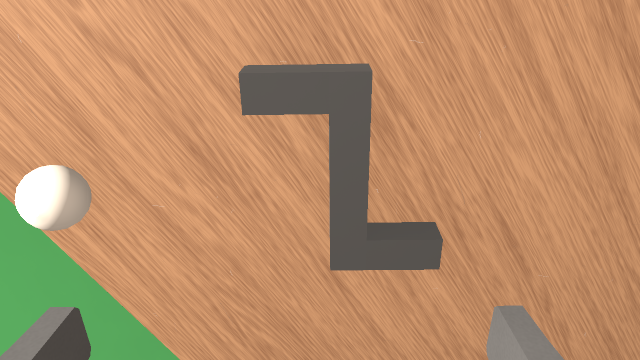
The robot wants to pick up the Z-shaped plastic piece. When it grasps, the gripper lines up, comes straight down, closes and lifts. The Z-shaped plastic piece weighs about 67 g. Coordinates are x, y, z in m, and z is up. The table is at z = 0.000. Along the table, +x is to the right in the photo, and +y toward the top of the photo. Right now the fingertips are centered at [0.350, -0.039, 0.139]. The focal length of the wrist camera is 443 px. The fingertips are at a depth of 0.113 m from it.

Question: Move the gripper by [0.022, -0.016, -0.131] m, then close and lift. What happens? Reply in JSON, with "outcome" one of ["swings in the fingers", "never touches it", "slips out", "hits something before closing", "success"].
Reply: {"outcome": "success"}

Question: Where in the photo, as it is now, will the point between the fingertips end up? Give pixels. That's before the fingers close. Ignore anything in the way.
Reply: [347, 172]
